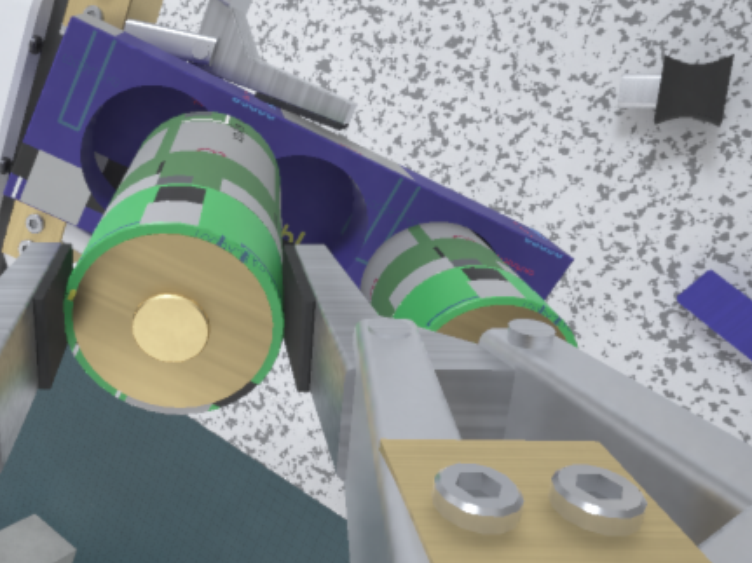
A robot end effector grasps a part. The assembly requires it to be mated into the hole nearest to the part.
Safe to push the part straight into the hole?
No. Swing the part's rear end 4 degrees right and 5 degrees up in the image, pivoting on its tip. Shift the part 12.4 mm left and 3.0 mm up in the image. Then guide it straight in.
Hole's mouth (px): (153, 159)
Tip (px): (205, 184)
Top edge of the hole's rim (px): (152, 85)
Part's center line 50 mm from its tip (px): (179, 290)
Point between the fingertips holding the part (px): (177, 283)
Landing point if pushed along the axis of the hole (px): (205, 172)
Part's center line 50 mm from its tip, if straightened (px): (201, 266)
